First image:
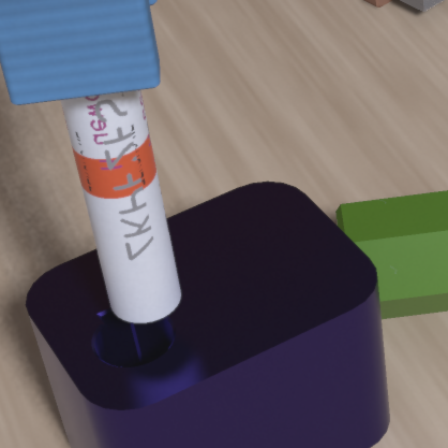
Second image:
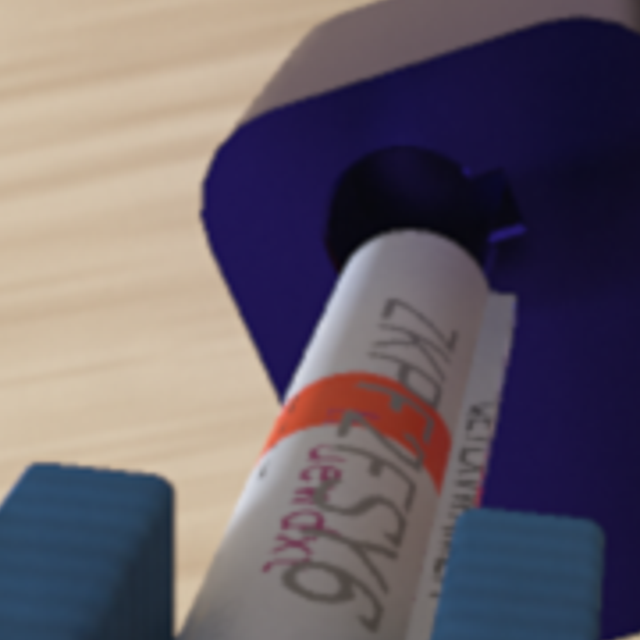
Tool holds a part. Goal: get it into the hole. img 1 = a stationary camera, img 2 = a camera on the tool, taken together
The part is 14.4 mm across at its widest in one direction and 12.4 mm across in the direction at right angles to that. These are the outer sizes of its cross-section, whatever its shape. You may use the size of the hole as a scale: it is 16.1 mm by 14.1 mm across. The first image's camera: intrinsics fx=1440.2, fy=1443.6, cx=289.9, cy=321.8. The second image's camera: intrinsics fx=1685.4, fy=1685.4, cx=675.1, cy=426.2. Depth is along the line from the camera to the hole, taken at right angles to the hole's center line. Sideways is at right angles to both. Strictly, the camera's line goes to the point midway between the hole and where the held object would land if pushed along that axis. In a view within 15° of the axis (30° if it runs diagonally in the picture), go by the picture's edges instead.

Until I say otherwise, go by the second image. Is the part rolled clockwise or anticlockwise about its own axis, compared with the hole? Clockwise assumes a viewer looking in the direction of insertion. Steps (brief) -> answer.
Across its leading end, its midline runs from (327, 292) to (502, 312)
Matched to the hole, that would run from (334, 326) to (497, 278)
So it's rolled about 25° clockwise
Final answer: clockwise

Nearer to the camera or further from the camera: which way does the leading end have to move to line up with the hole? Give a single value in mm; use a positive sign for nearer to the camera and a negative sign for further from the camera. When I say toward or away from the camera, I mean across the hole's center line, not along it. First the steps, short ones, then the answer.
The second image: leading end at (415, 302), hole at (410, 231)
The first image: leading end at (145, 298), hole at (133, 337)
Let g be the gap along the axis, d the offset away from the second image's camera, and s the offset to the right in the second image
s ≈ 2.2 mm
In the second image it looks 5.4 mm out along the axis: 0.35 g + 0.94 d - 0.02 s = 5.4
In the first image it looks 6.0 mm out along the axis: 0.74 g - 0.26 d + 0.62 s = 6.0
Solving: g = 7.3 mm, d = 3.1 mm
Final answer: 3.1

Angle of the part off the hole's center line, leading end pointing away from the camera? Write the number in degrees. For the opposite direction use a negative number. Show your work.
Leading end at (415, 302)
30 mm back along its center line: (357, 473)
If it were straight, that would be at (364, 468)
The difference has a component of 7.0 px further from the camera
At about 13.29 px/mm, that's 7.0 / 13.29 = 0.5 mm
Its back end leans asin(0.5 / 30) = 1° that way, so its leading end points nearer to the camera
Final answer: -1
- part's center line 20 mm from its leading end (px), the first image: (126, 209)
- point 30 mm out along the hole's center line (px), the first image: (100, 204)
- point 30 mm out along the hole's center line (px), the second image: (360, 373)
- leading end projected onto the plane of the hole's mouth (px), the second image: (424, 271)
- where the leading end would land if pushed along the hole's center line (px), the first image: (153, 328)
